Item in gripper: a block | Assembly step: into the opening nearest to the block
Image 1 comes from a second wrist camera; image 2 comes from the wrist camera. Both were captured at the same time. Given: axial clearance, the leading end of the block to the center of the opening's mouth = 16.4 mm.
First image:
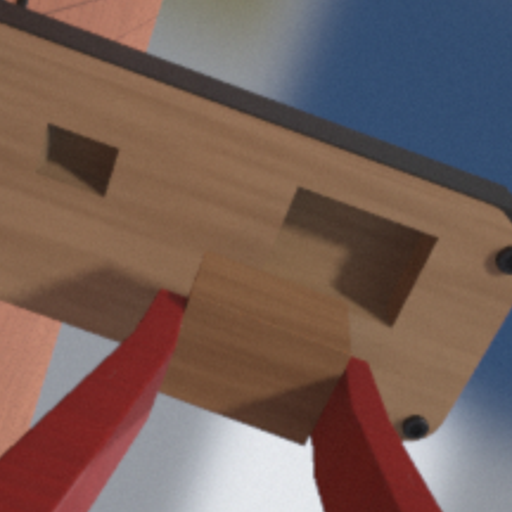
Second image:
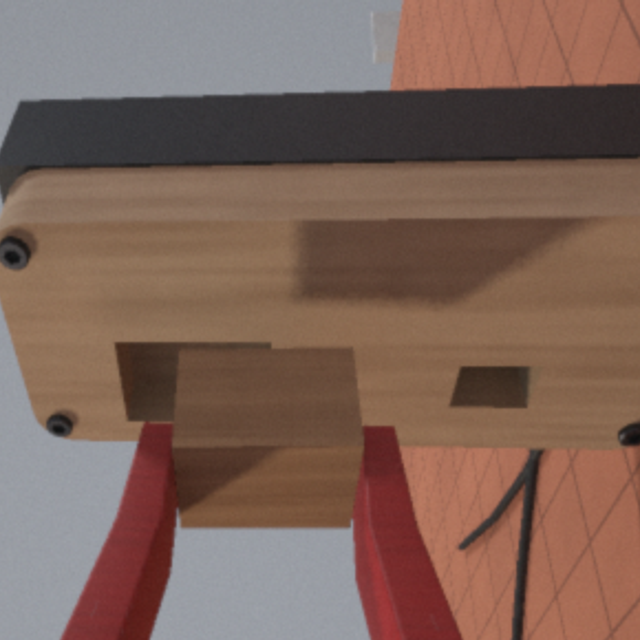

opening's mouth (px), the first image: x=346, y=259
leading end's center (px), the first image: x=257, y=320
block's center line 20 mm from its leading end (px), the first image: x=250, y=365
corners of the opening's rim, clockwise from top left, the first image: x=298, y=185, x=439, y=237, x=391, y=328, x=258, y=280
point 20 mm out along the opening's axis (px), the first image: x=353, y=295
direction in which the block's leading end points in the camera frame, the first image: [0.16, -0.45, 0.88]
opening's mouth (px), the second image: x=194, y=384
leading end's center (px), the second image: x=264, y=393
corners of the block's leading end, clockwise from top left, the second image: x=179, y=350, x=353, y=346, x=341, y=433, x=186, y=434
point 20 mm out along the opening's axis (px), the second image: x=187, y=455
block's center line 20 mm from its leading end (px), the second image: x=265, y=476
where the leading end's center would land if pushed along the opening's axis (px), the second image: x=266, y=334
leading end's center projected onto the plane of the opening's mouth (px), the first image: x=259, y=289
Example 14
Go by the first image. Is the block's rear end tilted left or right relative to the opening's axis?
left
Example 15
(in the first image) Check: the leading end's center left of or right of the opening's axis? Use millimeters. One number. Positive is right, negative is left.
-19
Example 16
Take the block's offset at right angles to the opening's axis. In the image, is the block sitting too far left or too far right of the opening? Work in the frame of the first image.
Left
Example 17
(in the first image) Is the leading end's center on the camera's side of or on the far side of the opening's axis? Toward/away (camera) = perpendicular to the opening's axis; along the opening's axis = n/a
far side
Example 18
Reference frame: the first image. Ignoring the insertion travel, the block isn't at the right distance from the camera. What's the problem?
It's too far from the camera.
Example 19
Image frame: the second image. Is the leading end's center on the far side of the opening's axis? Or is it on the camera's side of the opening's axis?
camera's side
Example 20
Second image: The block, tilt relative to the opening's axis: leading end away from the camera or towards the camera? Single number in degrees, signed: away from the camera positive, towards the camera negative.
1
